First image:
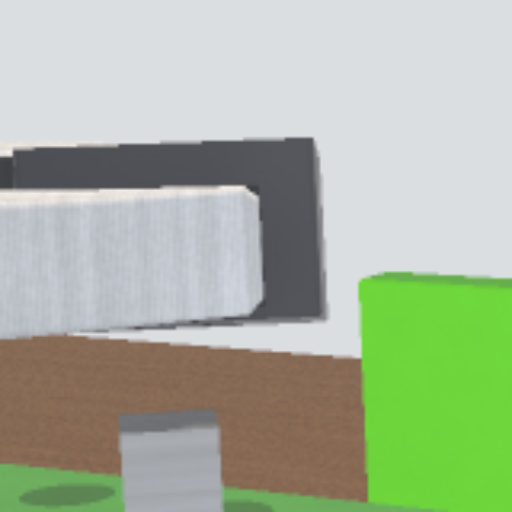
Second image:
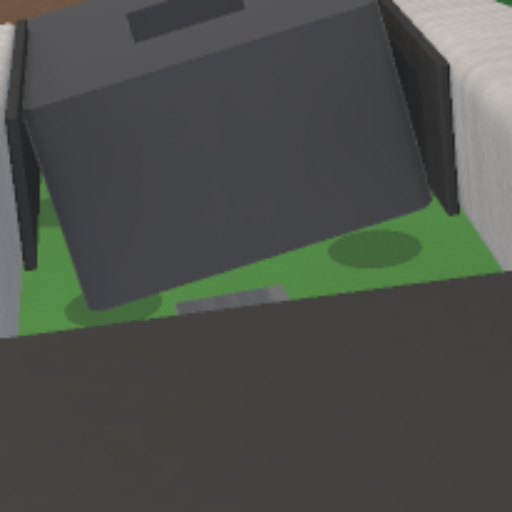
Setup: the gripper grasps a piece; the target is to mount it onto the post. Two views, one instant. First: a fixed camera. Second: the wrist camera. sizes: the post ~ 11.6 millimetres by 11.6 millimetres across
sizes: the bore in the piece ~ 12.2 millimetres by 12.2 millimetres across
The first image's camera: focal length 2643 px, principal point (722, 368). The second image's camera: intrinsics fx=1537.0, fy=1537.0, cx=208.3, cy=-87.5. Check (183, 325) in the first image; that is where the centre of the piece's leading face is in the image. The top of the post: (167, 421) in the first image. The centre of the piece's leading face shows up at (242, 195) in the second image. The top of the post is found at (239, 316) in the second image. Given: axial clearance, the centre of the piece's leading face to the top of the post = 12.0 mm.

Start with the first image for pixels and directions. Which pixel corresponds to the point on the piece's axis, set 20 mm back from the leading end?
(175, 160)

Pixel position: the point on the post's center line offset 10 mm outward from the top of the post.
(162, 340)

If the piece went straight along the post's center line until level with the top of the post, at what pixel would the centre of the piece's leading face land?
(189, 423)

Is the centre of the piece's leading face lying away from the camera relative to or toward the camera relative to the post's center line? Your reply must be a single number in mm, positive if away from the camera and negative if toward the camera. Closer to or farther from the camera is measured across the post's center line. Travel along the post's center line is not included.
-2

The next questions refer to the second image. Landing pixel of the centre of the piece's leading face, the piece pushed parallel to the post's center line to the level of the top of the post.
(253, 303)

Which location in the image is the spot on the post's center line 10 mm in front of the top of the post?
(230, 225)

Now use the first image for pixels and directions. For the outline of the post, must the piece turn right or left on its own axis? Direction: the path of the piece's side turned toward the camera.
Right

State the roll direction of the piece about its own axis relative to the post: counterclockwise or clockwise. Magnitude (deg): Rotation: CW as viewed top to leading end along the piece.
Clockwise, 5 deg

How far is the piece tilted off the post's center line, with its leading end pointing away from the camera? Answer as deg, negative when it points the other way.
-11

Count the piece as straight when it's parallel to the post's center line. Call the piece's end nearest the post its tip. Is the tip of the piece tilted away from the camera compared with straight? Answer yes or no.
no

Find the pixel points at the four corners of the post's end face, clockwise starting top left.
(118, 415), (214, 408), (218, 427), (119, 434)

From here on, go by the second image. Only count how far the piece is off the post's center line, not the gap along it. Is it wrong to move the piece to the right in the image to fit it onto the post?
Yes

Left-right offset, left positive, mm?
-2 mm
